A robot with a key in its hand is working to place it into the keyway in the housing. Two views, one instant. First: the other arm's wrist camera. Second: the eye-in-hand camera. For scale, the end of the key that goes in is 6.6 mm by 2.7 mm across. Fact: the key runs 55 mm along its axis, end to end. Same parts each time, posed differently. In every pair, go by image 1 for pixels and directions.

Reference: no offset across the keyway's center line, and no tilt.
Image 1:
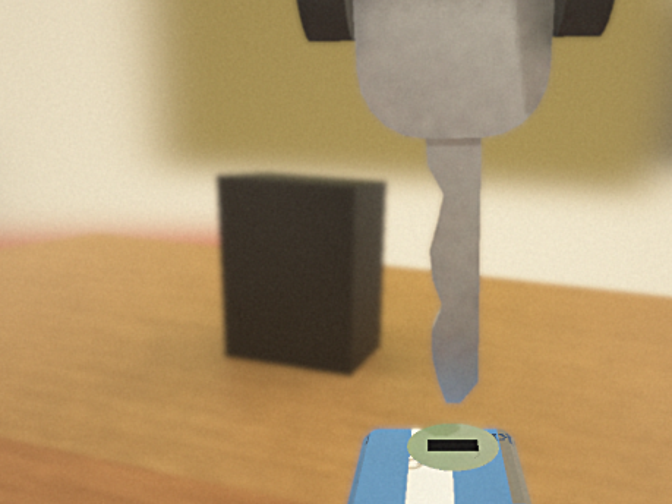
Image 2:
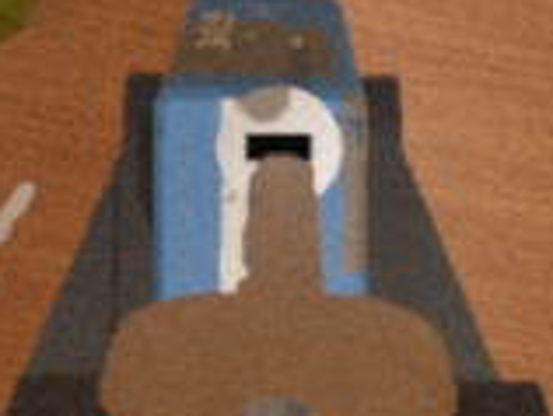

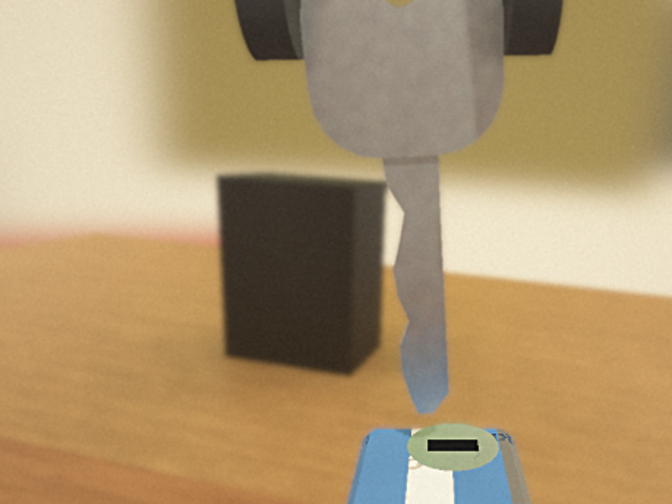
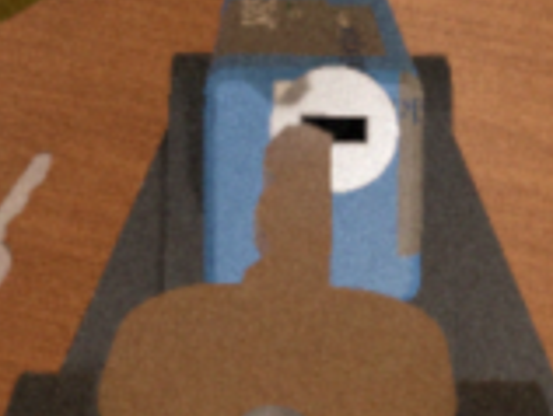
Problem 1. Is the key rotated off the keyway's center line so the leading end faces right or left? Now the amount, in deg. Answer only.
2° right
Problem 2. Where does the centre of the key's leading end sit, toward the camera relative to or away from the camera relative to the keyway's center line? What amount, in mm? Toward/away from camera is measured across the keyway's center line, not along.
1 mm away
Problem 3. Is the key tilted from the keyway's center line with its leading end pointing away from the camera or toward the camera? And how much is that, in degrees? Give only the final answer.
3° away
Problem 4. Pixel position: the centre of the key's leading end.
(425, 408)

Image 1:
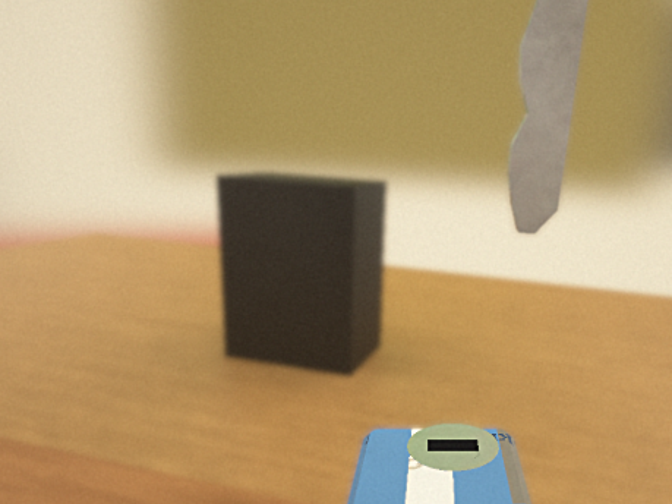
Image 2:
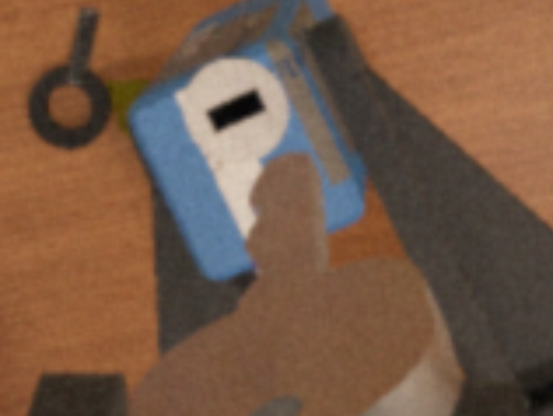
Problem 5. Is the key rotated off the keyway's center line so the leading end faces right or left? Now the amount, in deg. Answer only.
5° left
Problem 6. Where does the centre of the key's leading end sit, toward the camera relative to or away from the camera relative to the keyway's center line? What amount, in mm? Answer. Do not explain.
1 mm toward
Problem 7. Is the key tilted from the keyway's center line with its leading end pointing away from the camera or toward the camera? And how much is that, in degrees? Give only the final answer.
2° away
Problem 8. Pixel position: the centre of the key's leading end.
(524, 231)

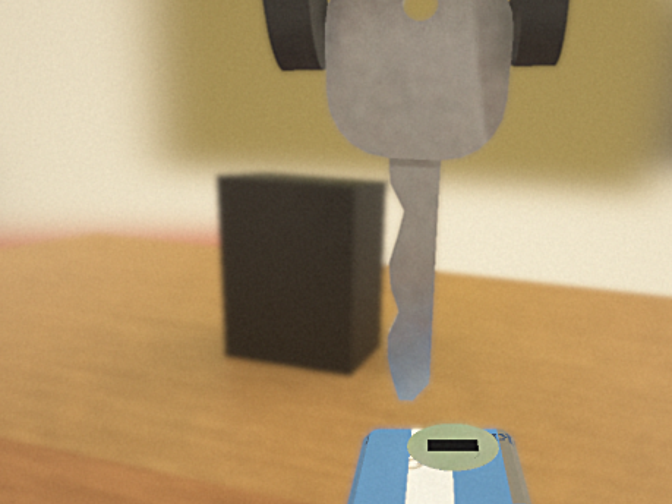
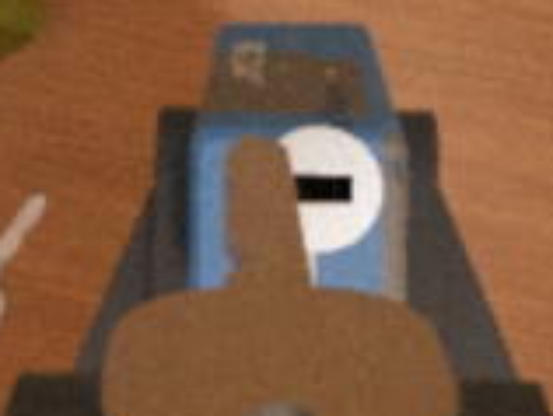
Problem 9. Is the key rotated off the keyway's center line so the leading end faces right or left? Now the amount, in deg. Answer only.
3° left
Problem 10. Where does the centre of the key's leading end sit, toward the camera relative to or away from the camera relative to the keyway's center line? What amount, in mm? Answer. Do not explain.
6 mm away
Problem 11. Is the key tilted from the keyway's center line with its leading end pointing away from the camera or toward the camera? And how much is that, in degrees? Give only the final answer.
3° away
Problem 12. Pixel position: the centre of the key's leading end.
(406, 396)

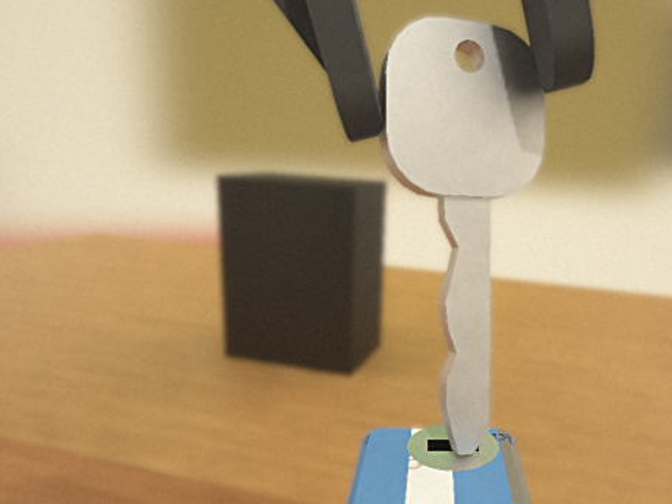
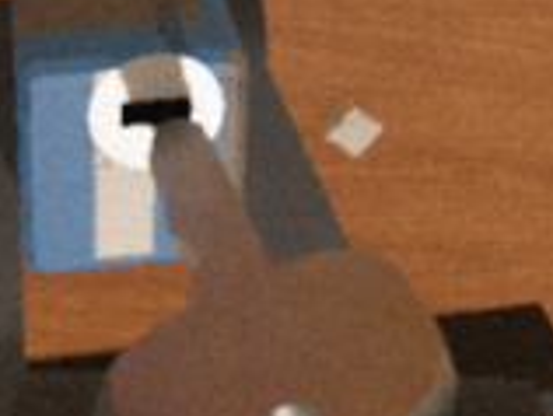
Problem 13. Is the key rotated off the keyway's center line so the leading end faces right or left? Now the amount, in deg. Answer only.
0°
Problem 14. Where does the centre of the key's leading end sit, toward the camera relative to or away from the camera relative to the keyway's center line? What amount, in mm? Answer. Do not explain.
2 mm toward
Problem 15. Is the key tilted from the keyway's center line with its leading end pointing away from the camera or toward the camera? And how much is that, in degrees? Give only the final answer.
13° toward
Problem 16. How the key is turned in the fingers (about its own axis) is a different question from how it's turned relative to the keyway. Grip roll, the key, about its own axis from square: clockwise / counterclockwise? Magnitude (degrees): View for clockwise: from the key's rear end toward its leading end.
21° counterclockwise
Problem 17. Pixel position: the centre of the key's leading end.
(462, 451)

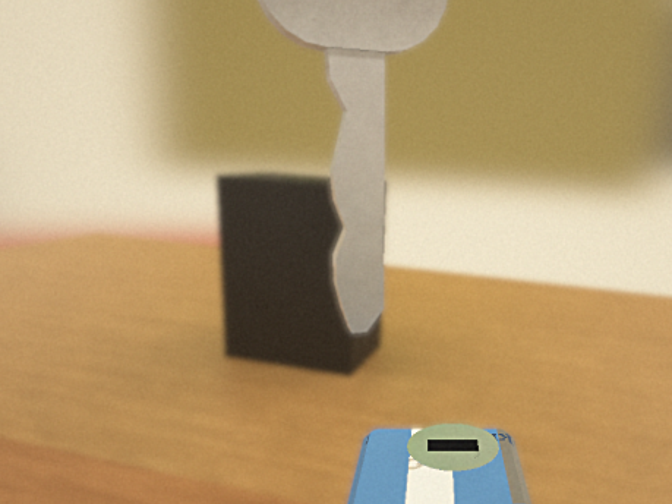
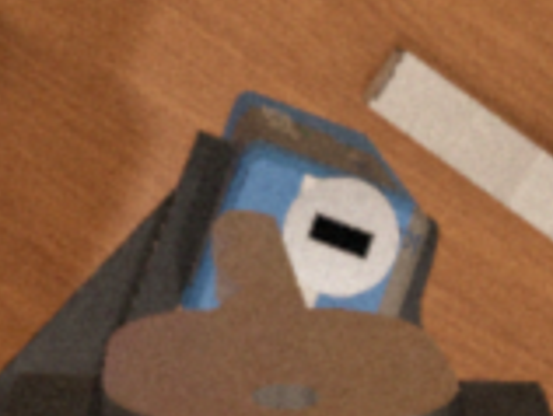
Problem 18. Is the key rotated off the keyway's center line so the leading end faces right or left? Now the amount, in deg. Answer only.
2° left
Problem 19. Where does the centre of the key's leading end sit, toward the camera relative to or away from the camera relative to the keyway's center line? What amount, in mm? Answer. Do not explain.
1 mm away
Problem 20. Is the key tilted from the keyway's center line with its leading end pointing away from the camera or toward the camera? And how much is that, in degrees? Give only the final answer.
0°
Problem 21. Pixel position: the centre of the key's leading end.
(357, 329)
